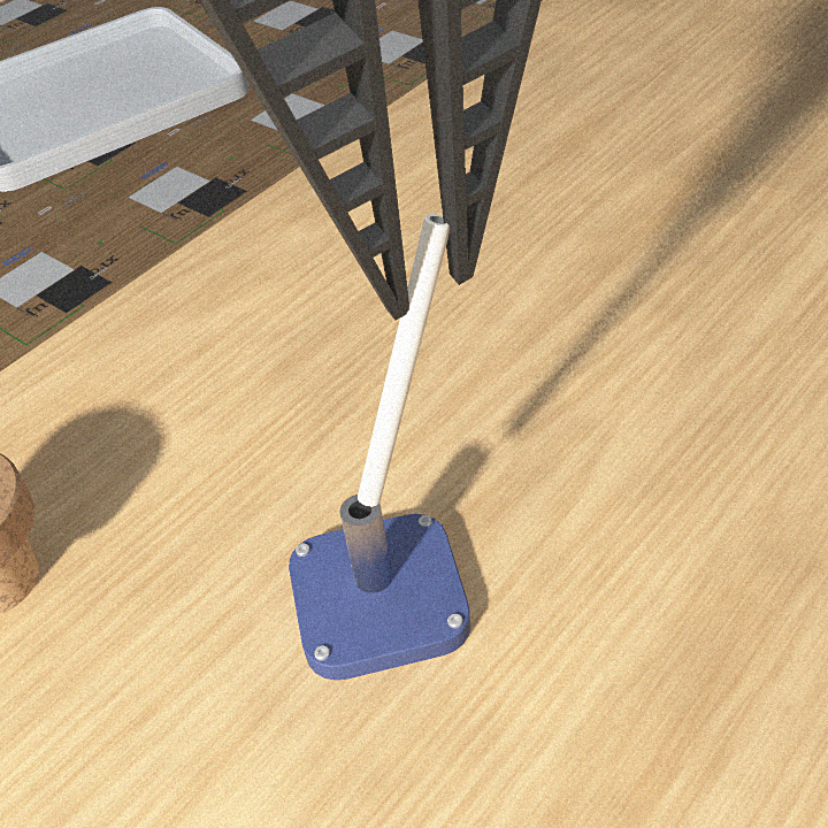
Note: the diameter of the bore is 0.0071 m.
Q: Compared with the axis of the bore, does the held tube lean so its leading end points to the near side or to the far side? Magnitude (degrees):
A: 8° to the near side
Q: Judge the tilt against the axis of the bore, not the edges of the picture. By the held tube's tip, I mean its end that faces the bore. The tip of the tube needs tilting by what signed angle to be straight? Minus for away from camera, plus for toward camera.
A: -8°
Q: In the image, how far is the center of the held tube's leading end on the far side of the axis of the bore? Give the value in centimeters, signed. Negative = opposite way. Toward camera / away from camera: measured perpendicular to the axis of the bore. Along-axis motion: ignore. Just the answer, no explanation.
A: -0.6
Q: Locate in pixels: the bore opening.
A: (360, 509)
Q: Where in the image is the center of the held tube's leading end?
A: (369, 498)
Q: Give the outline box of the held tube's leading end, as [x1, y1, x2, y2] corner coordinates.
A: [357, 491, 380, 506]
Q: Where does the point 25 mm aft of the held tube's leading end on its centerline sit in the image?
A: (386, 426)
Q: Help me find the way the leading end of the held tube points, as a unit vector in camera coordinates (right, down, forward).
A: [-0.21, 0.81, 0.55]
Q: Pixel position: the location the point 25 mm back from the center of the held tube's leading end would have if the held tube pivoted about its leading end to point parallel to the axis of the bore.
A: (357, 437)
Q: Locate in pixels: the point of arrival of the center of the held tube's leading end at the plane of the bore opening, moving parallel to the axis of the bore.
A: (373, 522)
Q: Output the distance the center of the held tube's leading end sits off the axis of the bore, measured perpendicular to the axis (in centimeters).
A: 0.7
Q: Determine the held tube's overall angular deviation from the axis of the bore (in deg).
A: 21
